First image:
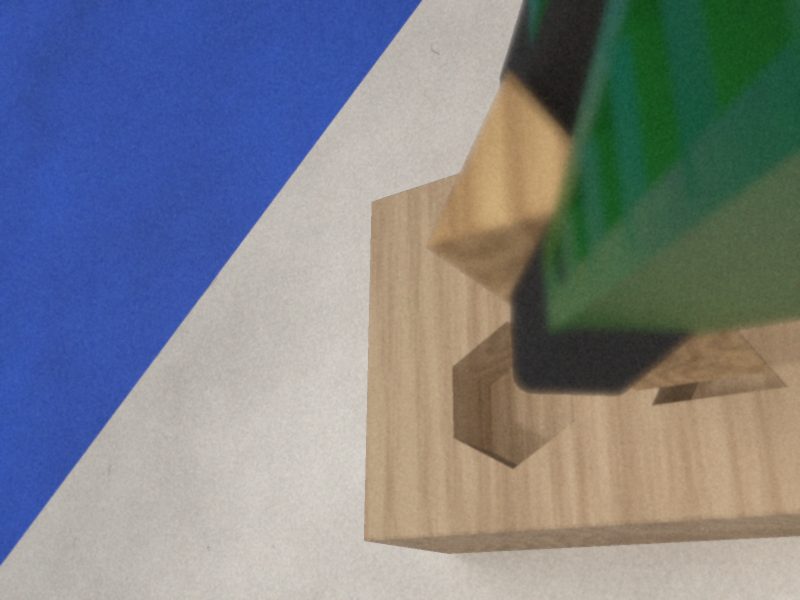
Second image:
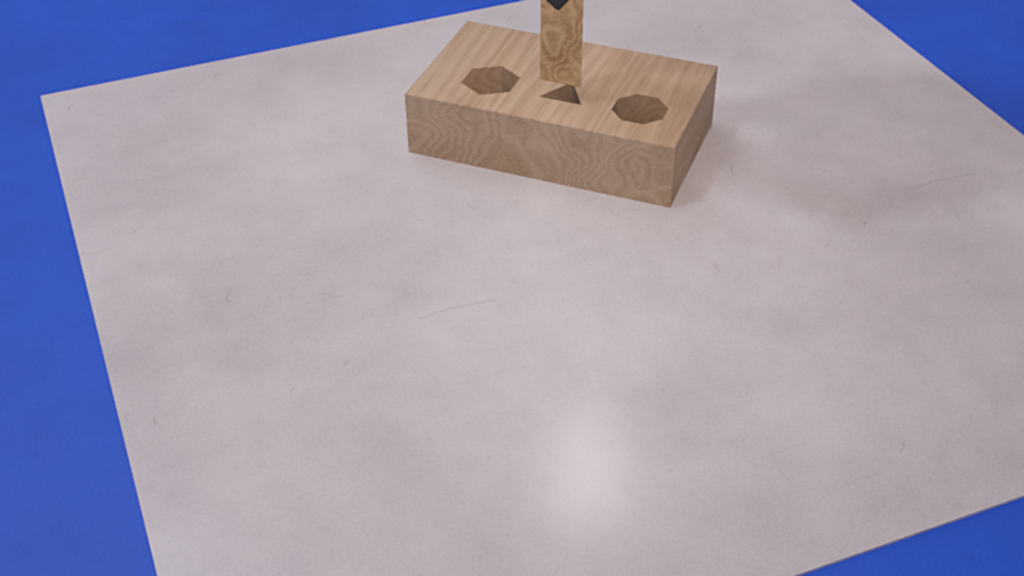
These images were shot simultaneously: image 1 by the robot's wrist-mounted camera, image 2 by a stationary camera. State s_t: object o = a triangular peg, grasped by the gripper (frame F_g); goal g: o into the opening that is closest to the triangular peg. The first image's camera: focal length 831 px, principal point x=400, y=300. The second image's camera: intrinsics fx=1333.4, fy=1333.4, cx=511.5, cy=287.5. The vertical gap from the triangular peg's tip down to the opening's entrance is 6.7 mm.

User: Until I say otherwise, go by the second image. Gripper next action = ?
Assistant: It's lined up and straight, so push it straight in.
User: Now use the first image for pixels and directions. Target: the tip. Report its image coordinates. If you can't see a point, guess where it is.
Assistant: x=697, y=346
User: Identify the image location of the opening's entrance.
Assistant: x=711, y=360
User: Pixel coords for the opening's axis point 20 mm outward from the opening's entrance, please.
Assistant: x=662, y=312
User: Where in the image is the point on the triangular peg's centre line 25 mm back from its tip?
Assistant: x=626, y=277
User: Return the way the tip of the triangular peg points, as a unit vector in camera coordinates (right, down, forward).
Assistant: [0.55, 0.31, 0.77]
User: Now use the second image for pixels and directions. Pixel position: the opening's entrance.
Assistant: x=564, y=94
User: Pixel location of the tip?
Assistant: x=564, y=78
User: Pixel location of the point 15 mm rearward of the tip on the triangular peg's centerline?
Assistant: x=565, y=40
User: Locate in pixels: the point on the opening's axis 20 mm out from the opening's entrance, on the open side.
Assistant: x=565, y=45
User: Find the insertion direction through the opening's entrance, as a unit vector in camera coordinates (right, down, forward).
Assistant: [0.01, 0.77, 0.64]
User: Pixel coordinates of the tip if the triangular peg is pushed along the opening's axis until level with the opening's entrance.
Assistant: x=564, y=94
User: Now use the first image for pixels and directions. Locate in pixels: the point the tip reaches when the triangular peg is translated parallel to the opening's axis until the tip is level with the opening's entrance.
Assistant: x=712, y=361
